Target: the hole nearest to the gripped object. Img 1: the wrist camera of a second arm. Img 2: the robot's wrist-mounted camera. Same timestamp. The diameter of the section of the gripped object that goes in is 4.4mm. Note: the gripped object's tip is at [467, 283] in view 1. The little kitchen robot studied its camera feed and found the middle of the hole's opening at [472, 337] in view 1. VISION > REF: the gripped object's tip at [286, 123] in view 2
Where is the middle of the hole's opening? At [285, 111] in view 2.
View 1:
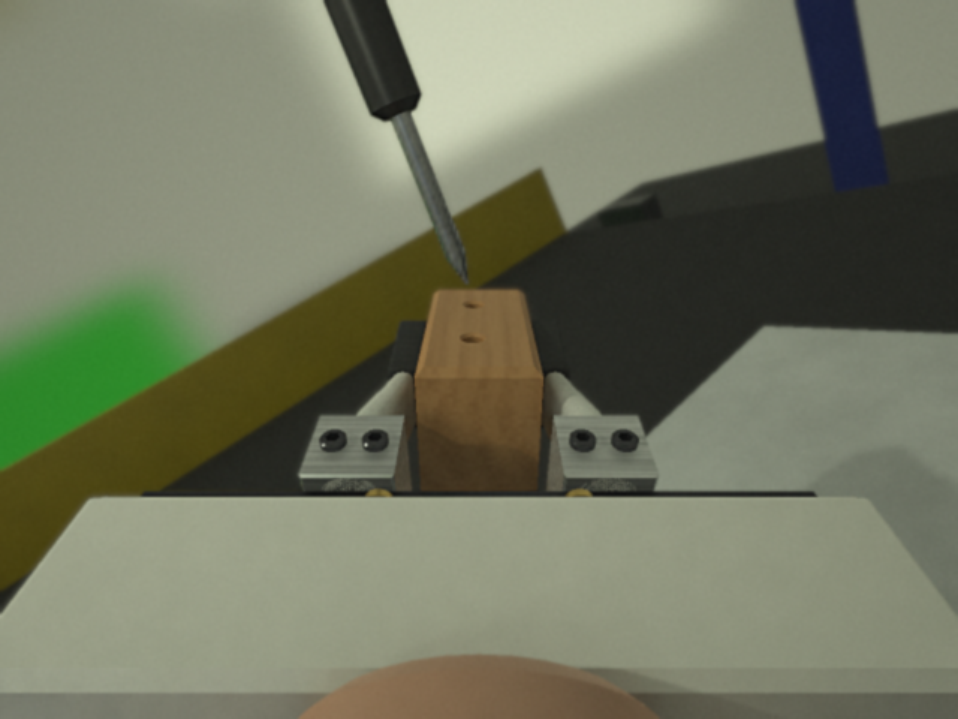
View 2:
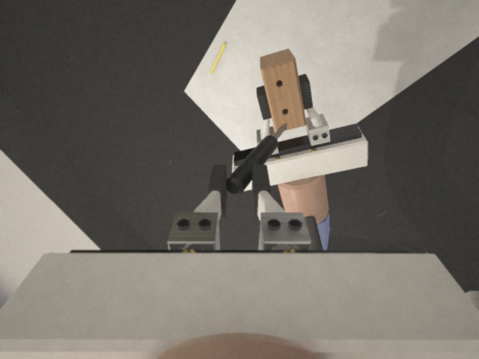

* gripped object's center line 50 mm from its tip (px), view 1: [370, 40]
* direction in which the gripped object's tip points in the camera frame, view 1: [0.36, 0.87, 0.33]
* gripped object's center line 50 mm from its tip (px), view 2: [264, 150]
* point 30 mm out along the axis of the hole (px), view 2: [288, 125]
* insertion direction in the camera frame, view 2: [0.06, -0.53, 0.84]
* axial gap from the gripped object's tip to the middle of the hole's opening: 15 mm
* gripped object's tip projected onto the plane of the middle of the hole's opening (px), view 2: [285, 117]
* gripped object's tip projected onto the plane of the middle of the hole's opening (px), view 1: [467, 345]

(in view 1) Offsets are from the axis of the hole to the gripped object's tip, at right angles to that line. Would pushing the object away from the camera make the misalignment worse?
No

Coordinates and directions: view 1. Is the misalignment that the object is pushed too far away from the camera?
No

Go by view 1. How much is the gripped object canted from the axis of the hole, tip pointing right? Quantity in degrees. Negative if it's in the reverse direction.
+20.9

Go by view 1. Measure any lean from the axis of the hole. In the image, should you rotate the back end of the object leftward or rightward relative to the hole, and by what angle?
Rightward, 20.9°

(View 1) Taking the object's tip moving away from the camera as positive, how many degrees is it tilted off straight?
-5.4°
